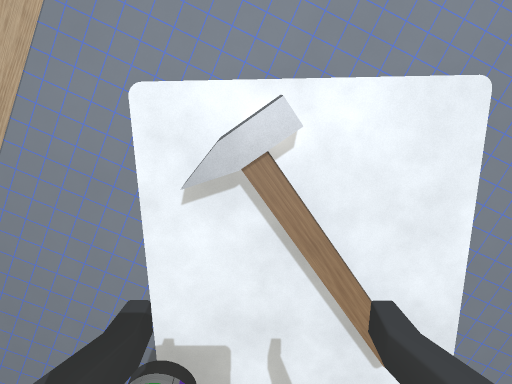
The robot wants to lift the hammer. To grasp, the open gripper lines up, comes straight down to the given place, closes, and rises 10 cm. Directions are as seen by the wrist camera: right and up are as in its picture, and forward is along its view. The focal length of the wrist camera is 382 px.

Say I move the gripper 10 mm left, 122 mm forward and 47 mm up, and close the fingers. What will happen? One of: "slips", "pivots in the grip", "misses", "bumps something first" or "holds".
misses

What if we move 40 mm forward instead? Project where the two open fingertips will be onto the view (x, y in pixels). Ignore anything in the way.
(177, 286) and (342, 287)
